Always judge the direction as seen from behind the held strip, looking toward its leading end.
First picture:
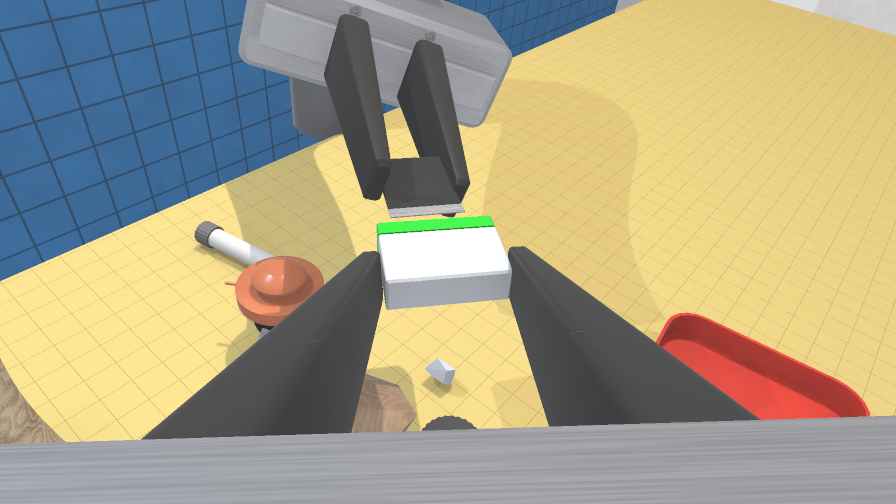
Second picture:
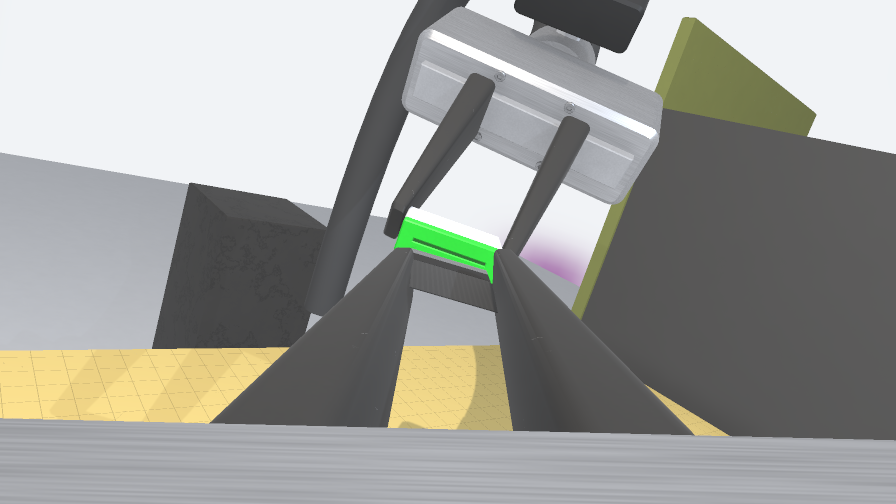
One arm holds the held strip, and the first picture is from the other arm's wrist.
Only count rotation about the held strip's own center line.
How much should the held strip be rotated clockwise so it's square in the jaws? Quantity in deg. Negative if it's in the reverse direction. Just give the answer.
-17.0
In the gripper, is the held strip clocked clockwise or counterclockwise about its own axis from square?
Clockwise
